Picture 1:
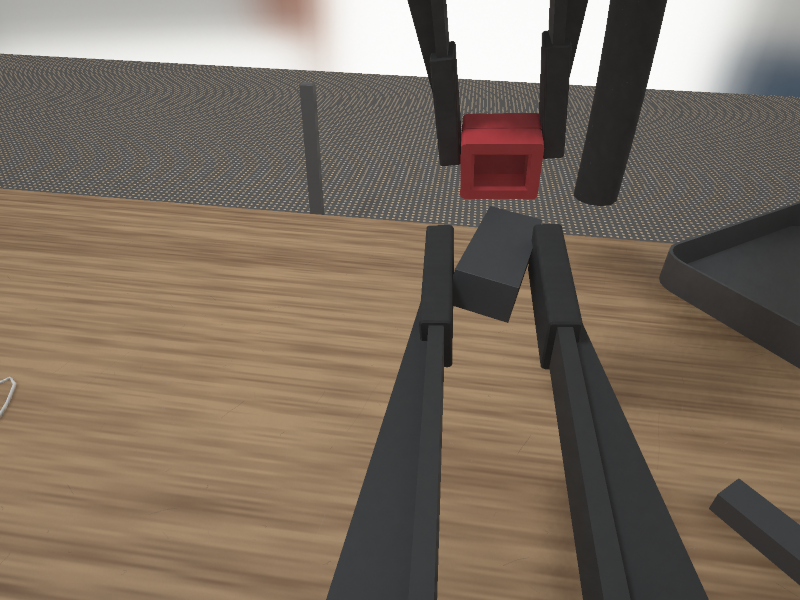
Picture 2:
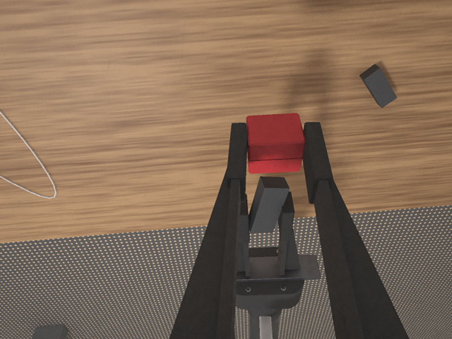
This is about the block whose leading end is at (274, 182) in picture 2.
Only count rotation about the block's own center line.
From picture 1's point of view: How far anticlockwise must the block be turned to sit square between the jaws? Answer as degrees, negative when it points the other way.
10
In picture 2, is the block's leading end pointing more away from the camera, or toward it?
Toward
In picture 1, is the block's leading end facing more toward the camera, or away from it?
Away
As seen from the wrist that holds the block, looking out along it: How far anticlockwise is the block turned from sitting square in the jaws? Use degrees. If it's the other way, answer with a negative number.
-10
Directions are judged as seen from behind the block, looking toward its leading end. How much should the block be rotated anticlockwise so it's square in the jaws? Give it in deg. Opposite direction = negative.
10
